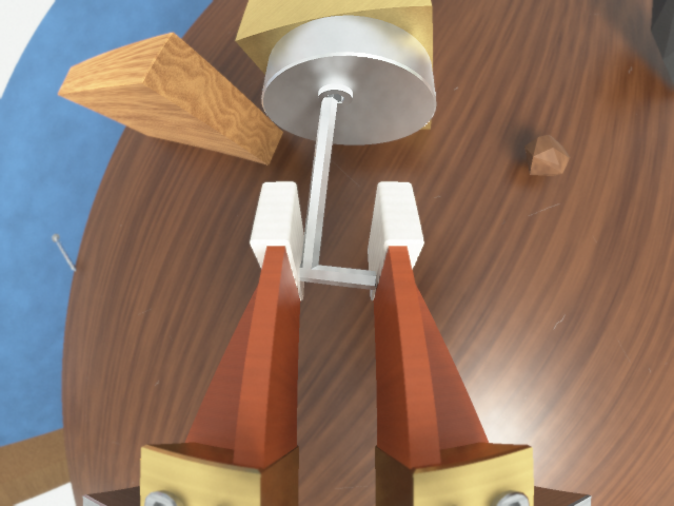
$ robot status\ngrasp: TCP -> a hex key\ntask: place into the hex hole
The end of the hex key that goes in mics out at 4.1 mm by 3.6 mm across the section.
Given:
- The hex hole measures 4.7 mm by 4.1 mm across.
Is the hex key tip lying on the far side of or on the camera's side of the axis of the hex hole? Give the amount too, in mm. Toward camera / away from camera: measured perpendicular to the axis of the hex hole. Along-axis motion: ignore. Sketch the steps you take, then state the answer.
Tip at (329, 100), hex hole at (335, 99)
Gap along the axis ≈ 1.7 mm
Pushed straight in, it lands at (330, 95)
Its miss has a component of 3.5 px towards the camera
Scale that way ≈ 2.03 px/mm
Offset = 3.5 / 2.03 = 1.7 mm
Answer: camera's side, 1.7 mm
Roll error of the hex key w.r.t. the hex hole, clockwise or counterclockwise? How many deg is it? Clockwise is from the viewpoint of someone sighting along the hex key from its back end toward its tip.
Can't tell exactly from this view: somewhere between 8° clockwise and 22° counterclockwise. A closer look or another angle would help.
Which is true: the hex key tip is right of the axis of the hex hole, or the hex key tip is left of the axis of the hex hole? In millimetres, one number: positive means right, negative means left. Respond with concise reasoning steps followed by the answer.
Tip at (329, 100), hex hole at (335, 99)
Gap along the axis ≈ 1.7 mm
Pushed straight in, it lands at (330, 95)
Its miss has a component of 5.4 px left
Scale that way ≈ 3.82 px/mm
Offset = 5.4 / 3.82 = 1.4 mm
Answer: -1.4
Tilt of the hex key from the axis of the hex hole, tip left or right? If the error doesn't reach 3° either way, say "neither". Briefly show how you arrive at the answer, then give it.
Tip at (329, 100)
30 mm back along its center line: (315, 212)
If it were straight, that would be at (323, 212)
The difference has a component of 8.5 px left
At about 4.35 px/mm, that's 8.5 / 4.35 = 2.0 mm
Its back end leans asin(2.0 / 30) = 4° that way, so its tip points right
Answer: right
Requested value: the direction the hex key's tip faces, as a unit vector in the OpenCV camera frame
[0.10, -0.99, 0.03]
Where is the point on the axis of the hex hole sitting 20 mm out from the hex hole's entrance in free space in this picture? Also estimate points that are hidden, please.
(331, 167)
